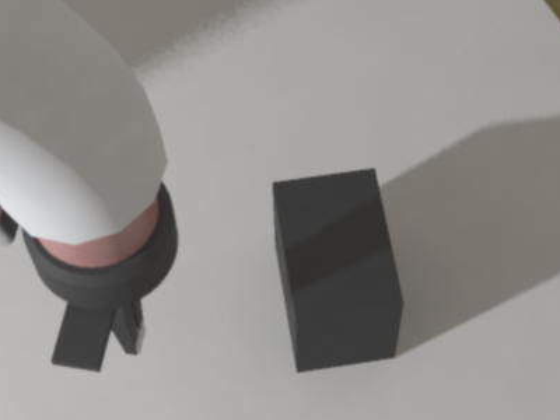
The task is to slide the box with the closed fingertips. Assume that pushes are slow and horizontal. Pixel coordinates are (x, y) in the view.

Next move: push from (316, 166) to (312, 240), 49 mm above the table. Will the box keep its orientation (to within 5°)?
No
